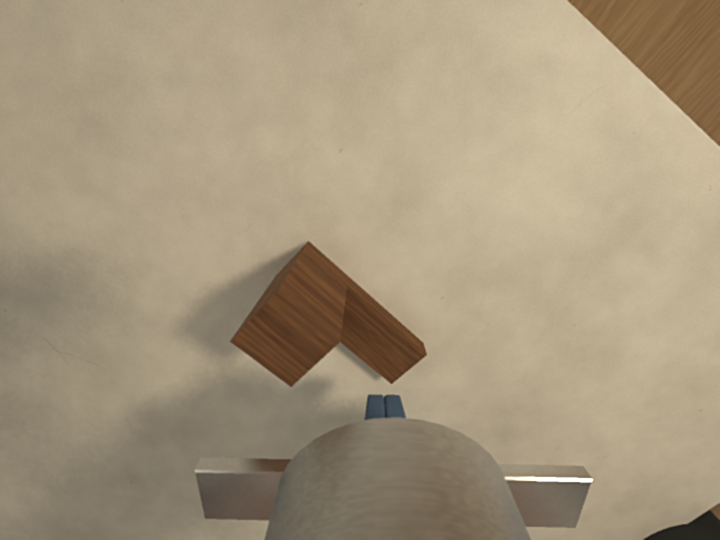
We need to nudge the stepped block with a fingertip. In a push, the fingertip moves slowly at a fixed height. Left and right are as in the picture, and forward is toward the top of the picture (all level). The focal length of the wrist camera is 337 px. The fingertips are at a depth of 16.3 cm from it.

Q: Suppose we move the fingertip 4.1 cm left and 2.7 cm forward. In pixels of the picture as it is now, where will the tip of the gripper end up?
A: (295, 353)

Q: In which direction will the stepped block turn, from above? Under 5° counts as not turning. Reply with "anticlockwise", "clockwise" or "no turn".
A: clockwise

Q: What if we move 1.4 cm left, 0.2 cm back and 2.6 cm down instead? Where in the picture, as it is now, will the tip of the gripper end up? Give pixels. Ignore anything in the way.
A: (356, 372)

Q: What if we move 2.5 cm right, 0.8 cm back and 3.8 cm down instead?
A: (422, 368)

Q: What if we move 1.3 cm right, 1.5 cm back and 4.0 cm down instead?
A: (401, 375)

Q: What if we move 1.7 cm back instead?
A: (382, 429)

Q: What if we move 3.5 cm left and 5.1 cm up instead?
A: (290, 504)
